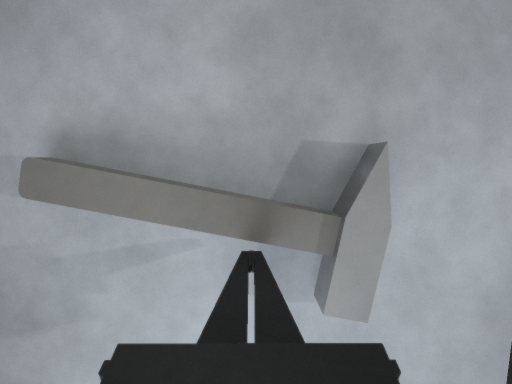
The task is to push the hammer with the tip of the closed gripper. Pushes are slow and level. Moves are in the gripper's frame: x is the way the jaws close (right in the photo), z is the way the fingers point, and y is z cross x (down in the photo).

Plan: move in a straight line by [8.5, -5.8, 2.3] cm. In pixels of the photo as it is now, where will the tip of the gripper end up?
[387, 156]

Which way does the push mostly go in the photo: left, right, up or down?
right

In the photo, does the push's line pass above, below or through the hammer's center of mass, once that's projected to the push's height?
Above it

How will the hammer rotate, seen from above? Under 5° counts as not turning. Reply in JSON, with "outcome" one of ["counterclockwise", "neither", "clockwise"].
{"outcome": "clockwise"}
